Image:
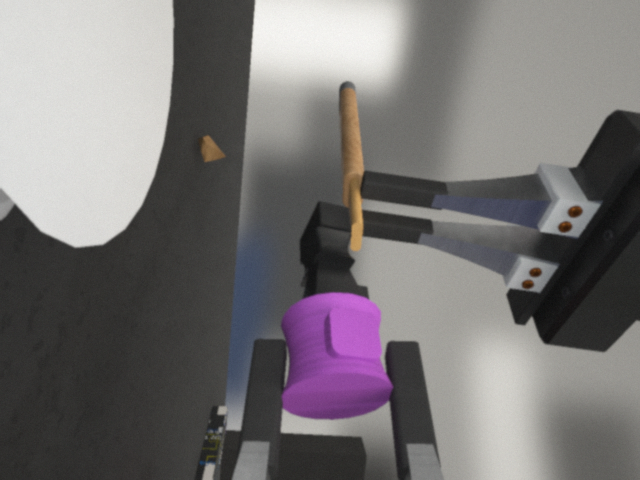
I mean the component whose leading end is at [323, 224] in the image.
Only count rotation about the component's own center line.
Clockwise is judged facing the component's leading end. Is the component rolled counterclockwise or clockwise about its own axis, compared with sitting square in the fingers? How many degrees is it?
counterclockwise, 19.4 degrees
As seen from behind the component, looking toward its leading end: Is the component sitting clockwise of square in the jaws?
yes
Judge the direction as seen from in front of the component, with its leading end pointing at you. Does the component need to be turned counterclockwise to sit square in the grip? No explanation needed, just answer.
no
